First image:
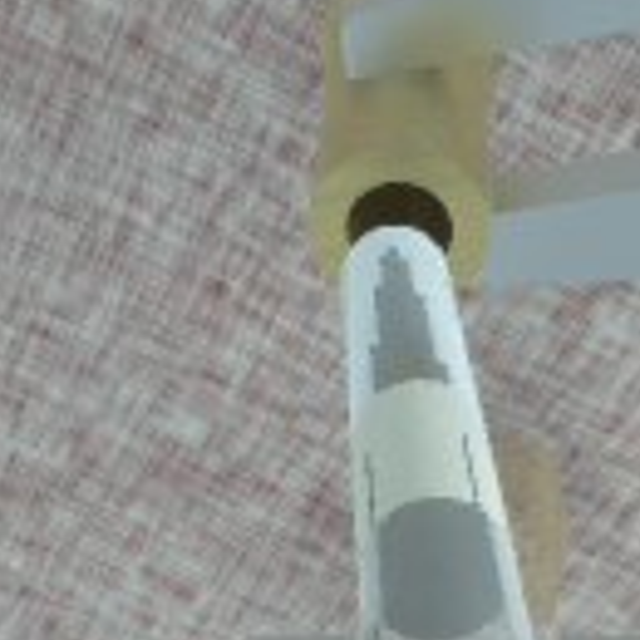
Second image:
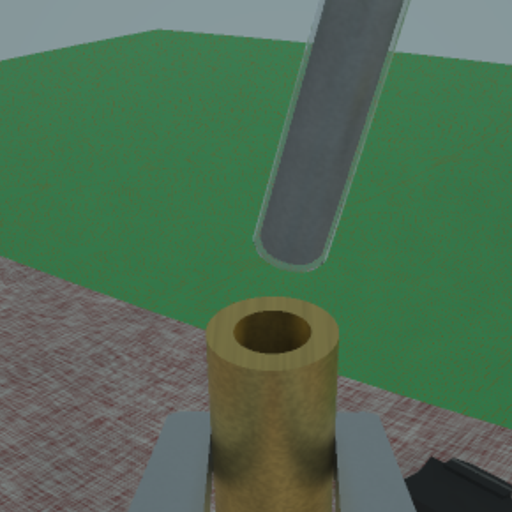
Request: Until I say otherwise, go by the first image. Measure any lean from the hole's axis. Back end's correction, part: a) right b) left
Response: b
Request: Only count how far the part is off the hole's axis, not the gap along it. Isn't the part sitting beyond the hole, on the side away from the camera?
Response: No
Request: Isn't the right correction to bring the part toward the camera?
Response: No
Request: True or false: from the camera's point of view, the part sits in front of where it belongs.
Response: True
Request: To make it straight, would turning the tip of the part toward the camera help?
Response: Yes
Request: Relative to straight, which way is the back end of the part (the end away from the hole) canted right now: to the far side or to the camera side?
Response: Camera side
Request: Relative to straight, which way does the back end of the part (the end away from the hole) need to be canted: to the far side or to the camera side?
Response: Far side
